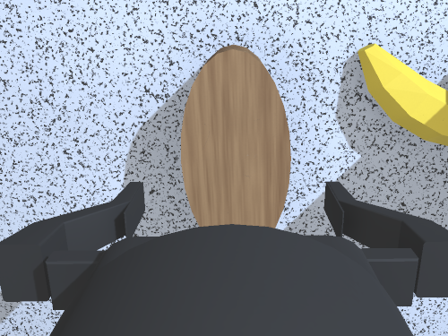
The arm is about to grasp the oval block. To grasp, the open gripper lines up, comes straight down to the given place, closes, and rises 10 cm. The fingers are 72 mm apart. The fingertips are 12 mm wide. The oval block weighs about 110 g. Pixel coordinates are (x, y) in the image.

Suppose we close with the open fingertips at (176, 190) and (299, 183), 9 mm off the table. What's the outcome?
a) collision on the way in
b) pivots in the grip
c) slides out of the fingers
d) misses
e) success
e
